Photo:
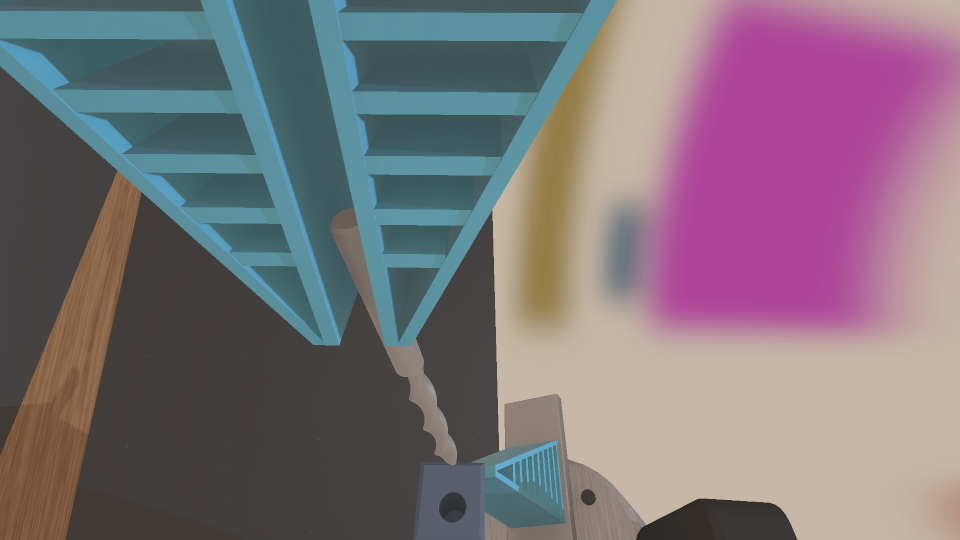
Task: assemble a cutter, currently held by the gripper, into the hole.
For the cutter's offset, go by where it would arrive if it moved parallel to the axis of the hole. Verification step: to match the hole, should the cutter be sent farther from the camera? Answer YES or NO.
NO
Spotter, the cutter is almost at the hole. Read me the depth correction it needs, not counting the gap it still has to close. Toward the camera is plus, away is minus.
+5.4 mm
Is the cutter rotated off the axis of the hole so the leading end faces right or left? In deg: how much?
6 degrees right
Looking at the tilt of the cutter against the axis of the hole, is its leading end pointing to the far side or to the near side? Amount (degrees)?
3 degrees to the near side
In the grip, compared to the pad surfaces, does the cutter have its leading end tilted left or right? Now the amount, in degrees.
6 degrees right
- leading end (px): (448, 457)
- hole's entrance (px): (452, 506)
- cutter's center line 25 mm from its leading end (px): (423, 398)
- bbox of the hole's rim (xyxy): [438, 492, 465, 521]
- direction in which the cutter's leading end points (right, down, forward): [0.11, 0.70, 0.71]
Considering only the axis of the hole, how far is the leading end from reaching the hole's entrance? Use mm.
Can't tell exactly from nearly end-on: probably 10 to 22 mm. A look from the side would help.
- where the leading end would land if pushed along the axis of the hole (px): (451, 481)
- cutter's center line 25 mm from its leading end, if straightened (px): (439, 402)
